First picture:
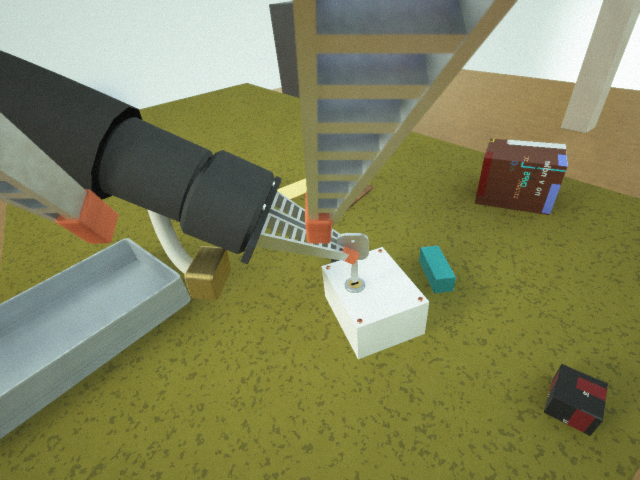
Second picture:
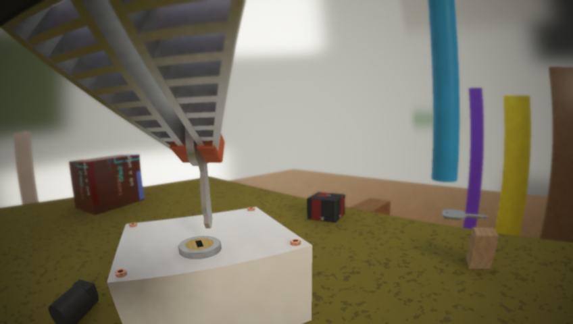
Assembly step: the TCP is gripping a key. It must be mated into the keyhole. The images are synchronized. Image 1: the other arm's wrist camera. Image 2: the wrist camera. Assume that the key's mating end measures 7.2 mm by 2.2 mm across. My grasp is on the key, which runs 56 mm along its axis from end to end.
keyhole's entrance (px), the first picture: [354, 283]
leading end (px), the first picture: [354, 281]
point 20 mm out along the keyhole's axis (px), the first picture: [354, 268]
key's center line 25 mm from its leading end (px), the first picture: [353, 261]
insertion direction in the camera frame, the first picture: [0.09, 0.79, 0.60]
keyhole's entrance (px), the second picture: [199, 243]
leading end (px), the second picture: [208, 227]
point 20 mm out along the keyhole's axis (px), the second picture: [193, 201]
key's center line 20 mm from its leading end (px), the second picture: [204, 183]
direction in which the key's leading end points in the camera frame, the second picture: [0.04, 0.99, 0.12]
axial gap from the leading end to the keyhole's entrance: 8.0 mm
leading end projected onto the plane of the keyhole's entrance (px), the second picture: [210, 243]
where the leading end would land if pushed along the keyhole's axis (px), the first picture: [354, 287]

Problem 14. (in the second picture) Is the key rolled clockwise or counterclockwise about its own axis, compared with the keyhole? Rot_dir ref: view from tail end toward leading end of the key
clockwise

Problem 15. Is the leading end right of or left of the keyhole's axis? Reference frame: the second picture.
right

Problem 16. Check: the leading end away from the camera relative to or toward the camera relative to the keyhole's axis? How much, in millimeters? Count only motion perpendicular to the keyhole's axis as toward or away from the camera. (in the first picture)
5.5 mm toward

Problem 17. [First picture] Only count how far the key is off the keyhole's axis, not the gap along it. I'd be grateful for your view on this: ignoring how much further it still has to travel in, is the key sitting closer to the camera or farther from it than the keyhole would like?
closer
